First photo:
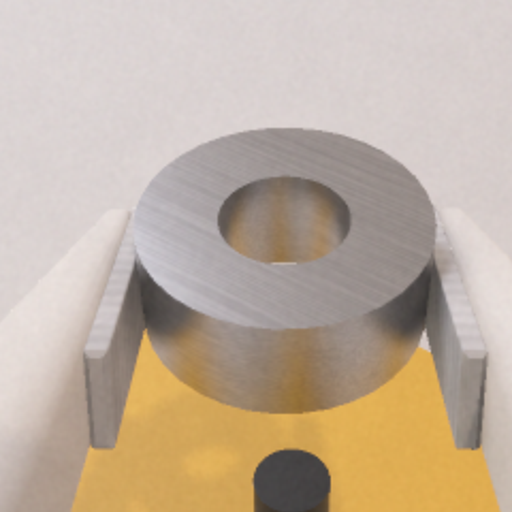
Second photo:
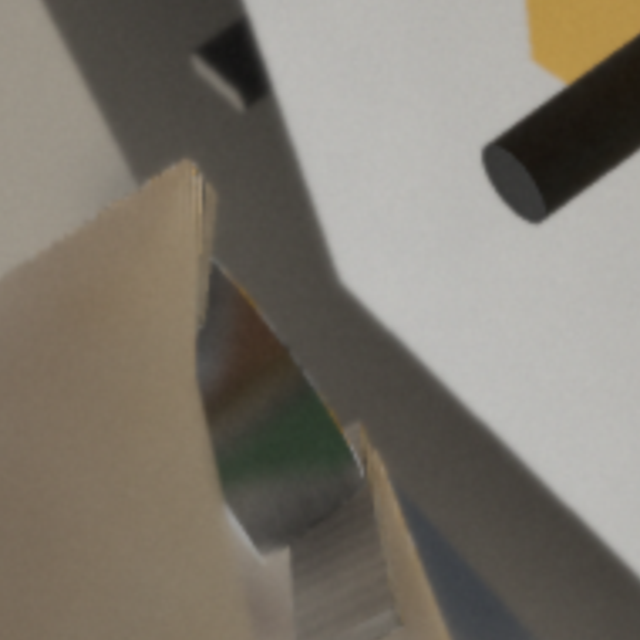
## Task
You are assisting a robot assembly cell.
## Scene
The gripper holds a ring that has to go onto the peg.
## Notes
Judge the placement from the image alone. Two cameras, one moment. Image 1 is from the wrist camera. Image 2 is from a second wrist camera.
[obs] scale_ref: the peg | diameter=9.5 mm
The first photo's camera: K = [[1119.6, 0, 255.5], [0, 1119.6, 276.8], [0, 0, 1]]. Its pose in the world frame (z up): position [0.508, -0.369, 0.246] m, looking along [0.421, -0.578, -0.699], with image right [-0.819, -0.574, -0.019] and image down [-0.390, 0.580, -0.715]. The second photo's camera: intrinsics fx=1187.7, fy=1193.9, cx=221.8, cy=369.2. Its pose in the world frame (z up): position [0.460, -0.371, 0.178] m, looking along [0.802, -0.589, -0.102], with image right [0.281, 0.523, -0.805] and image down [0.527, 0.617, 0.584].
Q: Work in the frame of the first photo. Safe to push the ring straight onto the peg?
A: Yes. It's lined up and straight, so slide it straight on.
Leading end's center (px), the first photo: (284, 305)
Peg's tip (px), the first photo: (291, 480)
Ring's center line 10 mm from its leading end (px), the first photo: (284, 234)
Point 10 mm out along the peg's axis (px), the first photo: (292, 429)
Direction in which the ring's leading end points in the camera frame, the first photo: [0.02, 0.72, 0.70]
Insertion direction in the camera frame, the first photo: [0.02, 0.71, 0.70]
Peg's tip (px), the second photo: (512, 184)
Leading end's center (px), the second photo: (273, 365)
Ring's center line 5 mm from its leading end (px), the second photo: (232, 396)
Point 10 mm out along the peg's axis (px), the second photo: (433, 242)
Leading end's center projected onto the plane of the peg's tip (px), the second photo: (511, 191)
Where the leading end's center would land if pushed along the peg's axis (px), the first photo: (284, 473)
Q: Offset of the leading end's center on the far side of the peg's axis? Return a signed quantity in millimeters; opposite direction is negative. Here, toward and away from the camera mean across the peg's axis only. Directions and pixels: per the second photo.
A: 1.2
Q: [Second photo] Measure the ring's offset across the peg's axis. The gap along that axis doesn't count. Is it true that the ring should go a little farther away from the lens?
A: No
